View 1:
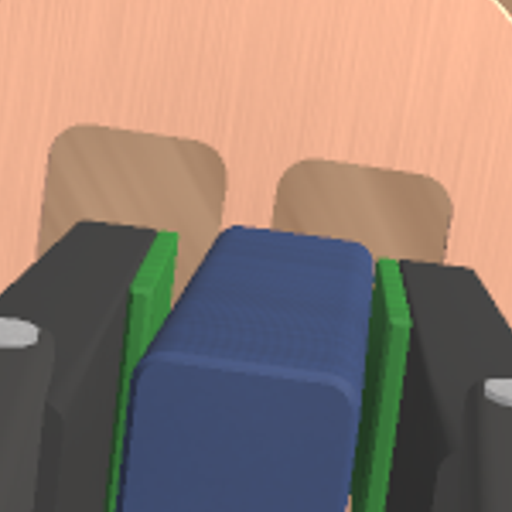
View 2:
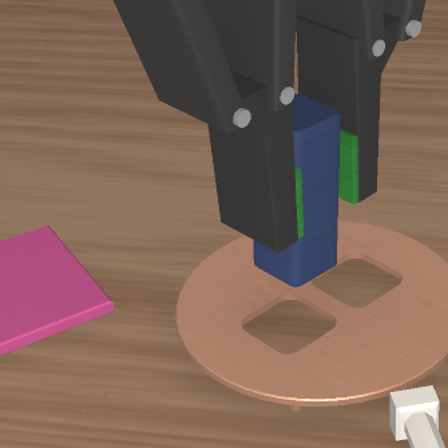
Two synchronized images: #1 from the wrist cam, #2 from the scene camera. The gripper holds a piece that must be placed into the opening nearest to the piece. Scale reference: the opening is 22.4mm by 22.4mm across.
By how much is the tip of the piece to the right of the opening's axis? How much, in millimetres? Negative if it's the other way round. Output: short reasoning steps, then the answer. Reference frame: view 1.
Tip at [287, 310], opening at [356, 252]
Gap along the axis ≈ 14.3 mm
Pushed straight in, it lands at [289, 278]
Its miss has a component of 66.8 px to the left
Scale that way ≈ 7.9 px/mm
Offset = 66.8 / 7.9 = 8.5 mm
=> -8.5

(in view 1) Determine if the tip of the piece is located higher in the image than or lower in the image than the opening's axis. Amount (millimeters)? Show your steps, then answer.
Tip at [287, 310], opening at [356, 252]
Gap along the axis ≈ 14.3 mm
Pushed straight in, it lands at [289, 278]
Its miss has a component of 25.5 px toward the bottom of the picture
Scale that way ≈ 7.68 px/mm
Offset = 25.5 / 7.68 = 3.3 mm
=> 3.3 mm lower

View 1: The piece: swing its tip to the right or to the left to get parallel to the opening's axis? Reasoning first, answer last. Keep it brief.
Tip at [287, 310]
30 mm back along its center line: [260, 394]
If it were straight, that would be at [279, 397]
The difference has a component of 19.5 px to the left
At about 10.55 px/mm, that's 19.5 / 10.55 = 1.8 mm
Its rear end leans asin(1.8 / 30) = 3° that way, so its tip points to the right
=> Left
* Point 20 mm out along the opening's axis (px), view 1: [361, 294]
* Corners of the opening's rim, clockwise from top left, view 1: [281, 153], [458, 179], [429, 349], [255, 324]
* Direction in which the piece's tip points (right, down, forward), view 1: [0.02, -0.14, 0.99]
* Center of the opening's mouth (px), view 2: [288, 322]
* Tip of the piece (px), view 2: [295, 264]
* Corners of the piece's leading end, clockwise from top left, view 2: [252, 264], [294, 241], [337, 264], [295, 289]
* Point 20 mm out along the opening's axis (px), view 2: [286, 267]
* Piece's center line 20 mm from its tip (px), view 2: [295, 205]
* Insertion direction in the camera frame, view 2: [0.03, 0.85, 0.53]
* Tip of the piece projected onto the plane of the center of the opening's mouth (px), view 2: [297, 303]
